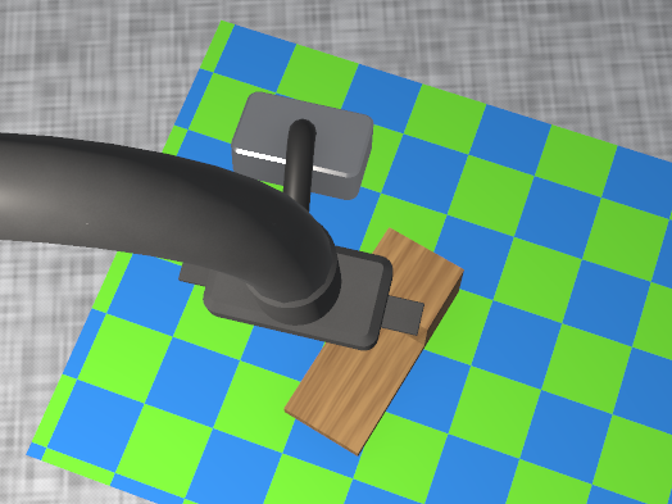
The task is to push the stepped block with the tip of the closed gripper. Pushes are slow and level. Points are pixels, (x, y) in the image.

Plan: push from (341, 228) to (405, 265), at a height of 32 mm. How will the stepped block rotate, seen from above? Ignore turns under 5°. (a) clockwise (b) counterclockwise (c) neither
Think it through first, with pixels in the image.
In the image, it goes mostly right.
The center of mass is at (391, 314). Projected to the push's height, it's at (392, 308).
The push's line passes above the center of mass.
Pushing right, above the center of mass, turns it clockwise.
Answer: a
